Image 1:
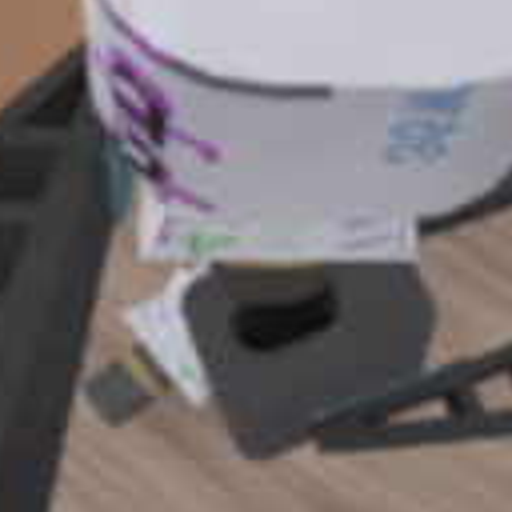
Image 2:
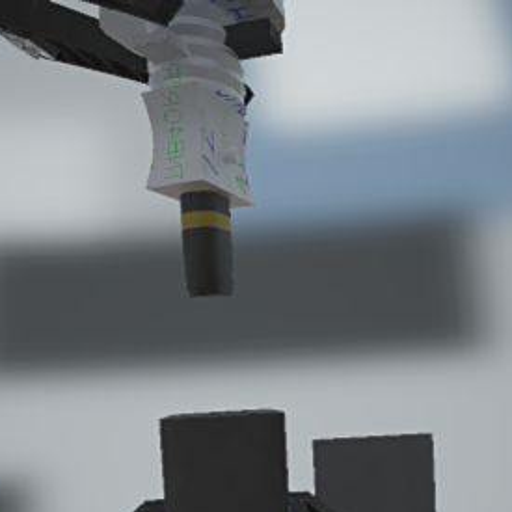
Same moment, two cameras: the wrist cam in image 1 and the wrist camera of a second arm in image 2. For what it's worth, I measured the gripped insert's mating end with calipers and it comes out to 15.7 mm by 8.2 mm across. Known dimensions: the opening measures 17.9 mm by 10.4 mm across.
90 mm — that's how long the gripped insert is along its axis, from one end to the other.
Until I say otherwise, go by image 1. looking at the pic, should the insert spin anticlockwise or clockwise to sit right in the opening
anticlockwise
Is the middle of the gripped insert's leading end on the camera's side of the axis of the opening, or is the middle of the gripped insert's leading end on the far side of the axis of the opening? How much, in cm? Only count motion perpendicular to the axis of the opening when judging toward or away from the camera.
0.24 cm to the camera's side
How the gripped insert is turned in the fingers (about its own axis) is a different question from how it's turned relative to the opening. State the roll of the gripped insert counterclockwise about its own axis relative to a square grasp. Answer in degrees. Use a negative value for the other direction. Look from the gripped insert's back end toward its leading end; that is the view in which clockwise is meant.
0
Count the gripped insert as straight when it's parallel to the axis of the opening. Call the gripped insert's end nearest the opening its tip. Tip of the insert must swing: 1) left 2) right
2
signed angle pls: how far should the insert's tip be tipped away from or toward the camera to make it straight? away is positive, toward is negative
+2°
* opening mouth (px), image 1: (285, 312)
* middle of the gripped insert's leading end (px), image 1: (265, 278)
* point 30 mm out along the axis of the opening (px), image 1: (278, 249)
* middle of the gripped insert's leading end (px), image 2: (211, 296)
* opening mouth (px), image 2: (225, 412)
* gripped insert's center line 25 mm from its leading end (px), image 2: (204, 186)
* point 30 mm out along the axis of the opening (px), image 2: (217, 274)
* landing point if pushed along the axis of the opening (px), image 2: (217, 412)
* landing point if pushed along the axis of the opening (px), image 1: (272, 329)
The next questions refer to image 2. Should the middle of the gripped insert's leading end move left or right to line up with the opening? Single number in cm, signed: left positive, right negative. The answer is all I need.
-0.16
